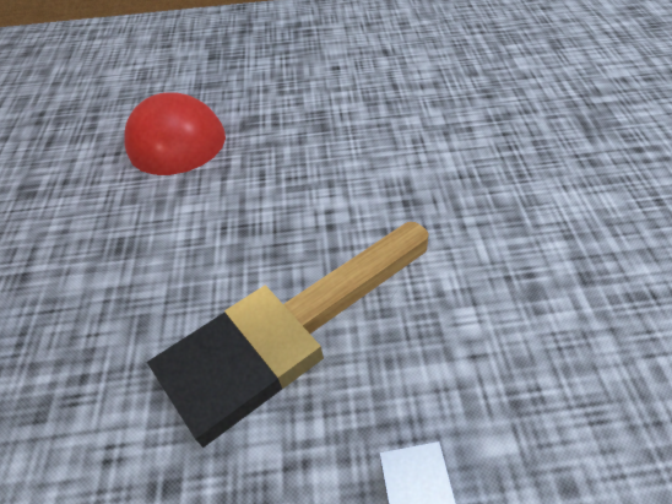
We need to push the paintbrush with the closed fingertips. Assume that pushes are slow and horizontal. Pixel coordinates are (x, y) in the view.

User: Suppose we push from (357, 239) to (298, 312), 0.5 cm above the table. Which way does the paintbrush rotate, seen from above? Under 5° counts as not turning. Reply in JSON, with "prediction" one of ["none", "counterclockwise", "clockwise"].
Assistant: {"prediction": "clockwise"}
